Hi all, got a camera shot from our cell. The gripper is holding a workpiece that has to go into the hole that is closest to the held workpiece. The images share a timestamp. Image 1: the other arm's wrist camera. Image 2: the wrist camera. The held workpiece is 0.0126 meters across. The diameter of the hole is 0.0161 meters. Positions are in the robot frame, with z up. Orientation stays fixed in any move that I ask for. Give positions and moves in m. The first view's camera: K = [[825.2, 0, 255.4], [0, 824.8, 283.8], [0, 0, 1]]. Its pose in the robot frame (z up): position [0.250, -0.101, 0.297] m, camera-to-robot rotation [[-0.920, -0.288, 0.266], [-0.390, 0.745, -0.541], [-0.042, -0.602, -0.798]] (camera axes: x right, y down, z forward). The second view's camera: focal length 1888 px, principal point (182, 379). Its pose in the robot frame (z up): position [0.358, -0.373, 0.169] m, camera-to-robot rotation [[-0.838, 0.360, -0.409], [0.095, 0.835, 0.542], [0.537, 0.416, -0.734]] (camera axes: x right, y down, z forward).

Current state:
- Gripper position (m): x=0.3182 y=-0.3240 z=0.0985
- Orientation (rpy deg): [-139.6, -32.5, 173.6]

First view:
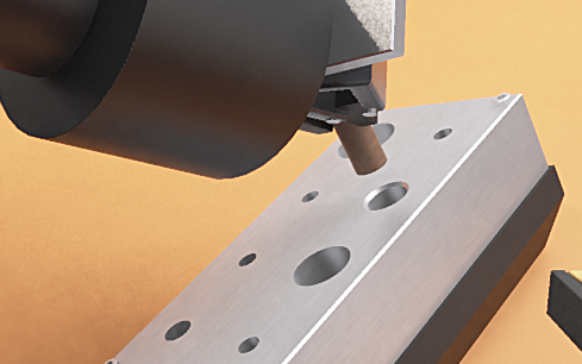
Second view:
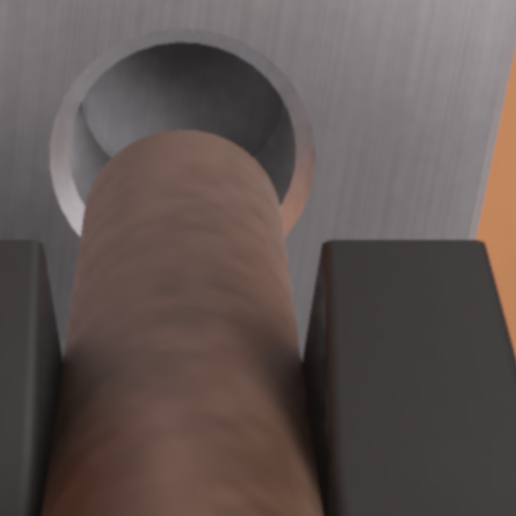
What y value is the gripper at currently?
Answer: -0.3240 m

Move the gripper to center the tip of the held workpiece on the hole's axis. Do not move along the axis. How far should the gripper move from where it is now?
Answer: x=0.0000 y=0.0001 z=0.0000

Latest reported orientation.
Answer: [-139.6, -32.5, 173.6]
